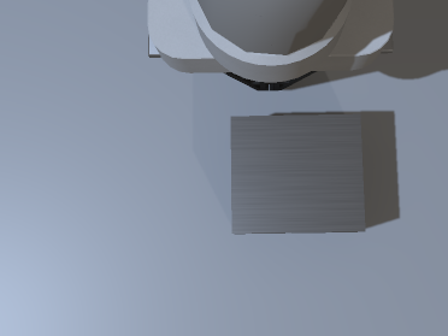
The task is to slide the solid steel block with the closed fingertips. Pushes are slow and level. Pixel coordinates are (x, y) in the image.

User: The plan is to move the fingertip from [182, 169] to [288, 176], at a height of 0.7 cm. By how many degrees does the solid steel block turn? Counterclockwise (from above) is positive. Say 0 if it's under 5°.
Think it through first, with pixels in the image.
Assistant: In the image, it goes mostly right.
The center of mass is at [295, 176].
The push's line passes through the center of mass.
Pushing right, through the center of mass, slides it with almost no turn.
Answer: 0
